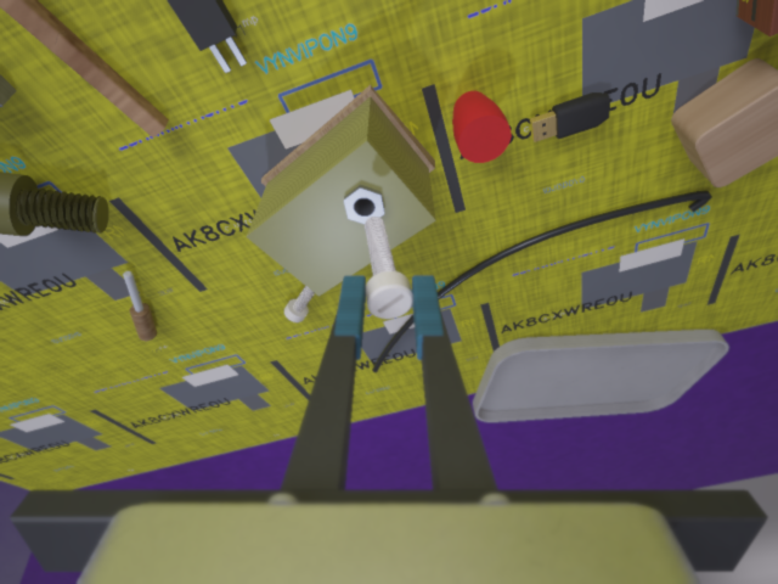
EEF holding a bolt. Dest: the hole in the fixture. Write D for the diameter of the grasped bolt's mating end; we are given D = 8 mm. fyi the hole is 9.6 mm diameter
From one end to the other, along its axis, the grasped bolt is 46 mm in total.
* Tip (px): (374, 224)
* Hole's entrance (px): (364, 207)
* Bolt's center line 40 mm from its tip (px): (388, 290)
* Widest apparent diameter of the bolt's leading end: 19 px
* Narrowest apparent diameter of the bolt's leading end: 16 px
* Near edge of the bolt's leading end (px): (374, 216)
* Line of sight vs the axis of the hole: 32°
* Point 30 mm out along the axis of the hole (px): (361, 249)
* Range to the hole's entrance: 20.4 cm
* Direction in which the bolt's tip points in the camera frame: [-0.14, -0.67, 0.73]
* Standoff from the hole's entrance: 17 mm
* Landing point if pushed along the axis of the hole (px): (375, 201)
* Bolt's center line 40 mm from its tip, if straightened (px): (371, 290)
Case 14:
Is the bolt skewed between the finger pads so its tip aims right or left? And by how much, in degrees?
Left, 8°
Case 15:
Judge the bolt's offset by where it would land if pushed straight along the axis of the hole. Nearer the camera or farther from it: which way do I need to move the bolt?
Farther from it.
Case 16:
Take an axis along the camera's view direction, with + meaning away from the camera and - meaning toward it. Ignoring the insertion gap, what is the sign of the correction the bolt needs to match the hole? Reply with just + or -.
+
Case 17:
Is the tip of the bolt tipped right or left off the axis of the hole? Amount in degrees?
Left, 8°
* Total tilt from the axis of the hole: 8°
